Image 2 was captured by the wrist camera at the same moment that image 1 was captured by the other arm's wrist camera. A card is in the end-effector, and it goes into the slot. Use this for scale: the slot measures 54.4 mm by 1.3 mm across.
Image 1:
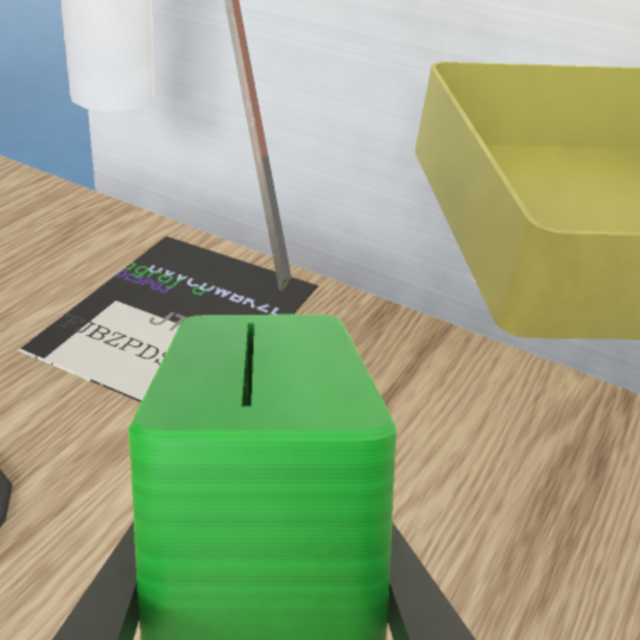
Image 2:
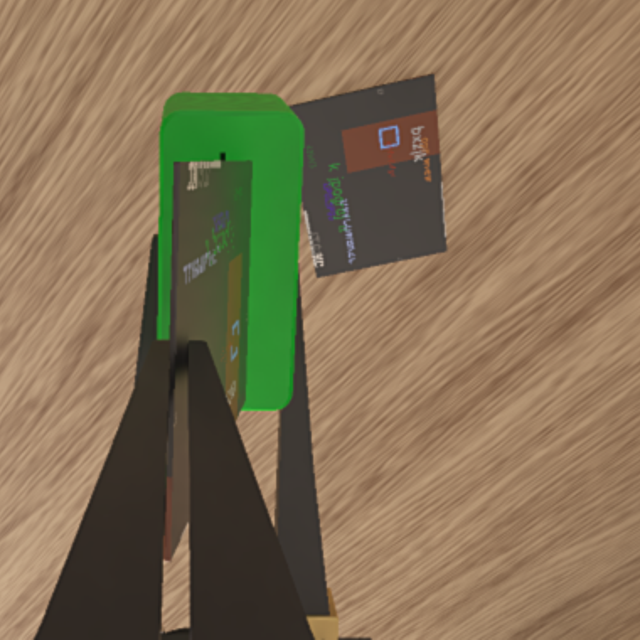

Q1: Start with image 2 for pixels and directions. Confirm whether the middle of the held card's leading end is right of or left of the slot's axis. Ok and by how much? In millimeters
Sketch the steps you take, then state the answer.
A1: Tip at (247, 281), slot at (220, 266)
Gap along the axis ≈ 11.4 mm
Pushed straight in, it lands at (244, 265)
Its miss has a component of 23.8 px right
Scale that way ≈ 4.24 px/mm
Offset = 23.8 / 4.24 = 5.6 mm
Answer: 5.6 mm right

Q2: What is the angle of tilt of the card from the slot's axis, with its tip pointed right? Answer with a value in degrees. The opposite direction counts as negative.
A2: 9

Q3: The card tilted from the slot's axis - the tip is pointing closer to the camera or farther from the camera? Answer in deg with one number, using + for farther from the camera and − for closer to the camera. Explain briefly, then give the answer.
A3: Tip at (247, 281)
50 mm back along its center line: (213, 318)
If it were straight, that would be at (266, 372)
The difference has a component of 57.4 px closer to the camera
At about 5.46 px/mm, that's 57.4 / 5.46 = 10.5 mm
Its back end leans asin(10.5 / 50) = 12° that way, so its tip points farther from the camera
Answer: 12
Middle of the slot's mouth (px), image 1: (249, 356)
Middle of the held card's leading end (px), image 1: (284, 286)
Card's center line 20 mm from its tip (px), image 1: (260, 160)
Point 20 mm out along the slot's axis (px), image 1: (248, 232)
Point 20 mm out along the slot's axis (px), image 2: (223, 293)
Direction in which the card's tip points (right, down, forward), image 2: [0.20, -0.05, 0.98]
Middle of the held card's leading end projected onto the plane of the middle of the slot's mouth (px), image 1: (284, 355)

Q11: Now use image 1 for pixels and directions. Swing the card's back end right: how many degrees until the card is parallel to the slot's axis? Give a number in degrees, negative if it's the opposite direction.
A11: 11

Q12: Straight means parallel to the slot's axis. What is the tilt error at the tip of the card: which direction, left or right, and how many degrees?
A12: Right, 11°

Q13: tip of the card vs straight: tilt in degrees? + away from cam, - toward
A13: -10°

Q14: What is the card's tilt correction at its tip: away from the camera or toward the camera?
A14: The tip needs 10° away from the camera.
